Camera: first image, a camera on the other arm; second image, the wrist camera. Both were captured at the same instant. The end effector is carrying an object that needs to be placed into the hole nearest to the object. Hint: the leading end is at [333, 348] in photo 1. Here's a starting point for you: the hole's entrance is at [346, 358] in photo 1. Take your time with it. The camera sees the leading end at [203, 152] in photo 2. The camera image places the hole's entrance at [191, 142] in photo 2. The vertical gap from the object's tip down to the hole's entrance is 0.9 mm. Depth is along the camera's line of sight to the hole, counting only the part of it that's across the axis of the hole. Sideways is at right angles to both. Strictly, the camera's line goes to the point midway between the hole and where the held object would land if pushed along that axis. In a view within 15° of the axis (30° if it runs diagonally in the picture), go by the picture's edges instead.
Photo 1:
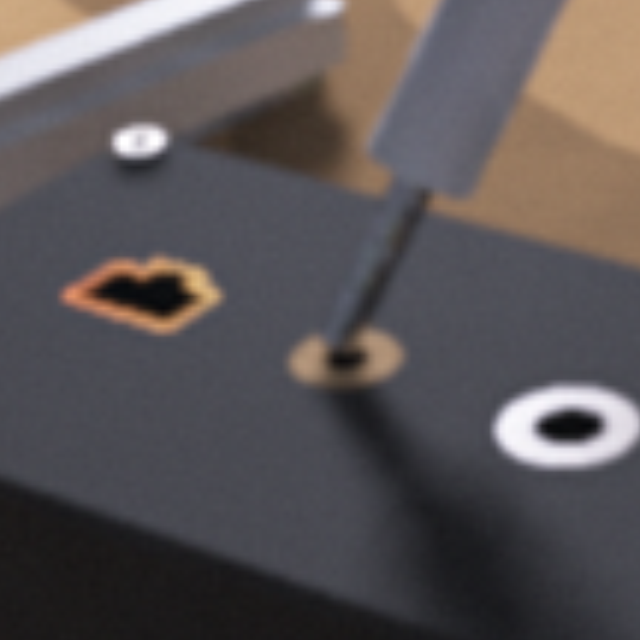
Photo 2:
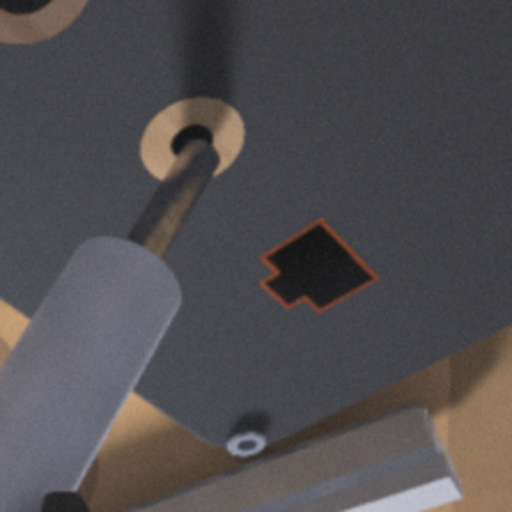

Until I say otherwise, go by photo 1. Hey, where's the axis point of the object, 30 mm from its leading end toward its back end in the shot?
[475, 56]

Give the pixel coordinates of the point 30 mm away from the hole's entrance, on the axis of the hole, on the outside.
[323, 60]

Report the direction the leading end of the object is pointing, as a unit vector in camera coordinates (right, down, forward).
[-0.44, 0.89, 0.08]

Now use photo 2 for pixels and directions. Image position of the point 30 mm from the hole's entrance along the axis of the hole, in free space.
[255, 369]

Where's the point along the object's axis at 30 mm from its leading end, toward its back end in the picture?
[65, 379]

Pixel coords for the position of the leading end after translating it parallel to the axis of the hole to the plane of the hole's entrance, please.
[201, 147]

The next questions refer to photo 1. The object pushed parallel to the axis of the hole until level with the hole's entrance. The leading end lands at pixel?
[333, 356]

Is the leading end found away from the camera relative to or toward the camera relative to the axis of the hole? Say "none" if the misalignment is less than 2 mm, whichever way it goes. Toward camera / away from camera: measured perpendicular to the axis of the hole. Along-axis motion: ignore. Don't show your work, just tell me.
none

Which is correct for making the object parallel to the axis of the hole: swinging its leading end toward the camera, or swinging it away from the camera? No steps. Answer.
Away

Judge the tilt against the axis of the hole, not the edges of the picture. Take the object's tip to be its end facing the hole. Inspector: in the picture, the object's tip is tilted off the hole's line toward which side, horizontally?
Left

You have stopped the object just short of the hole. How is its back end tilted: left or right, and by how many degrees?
Right, 29°
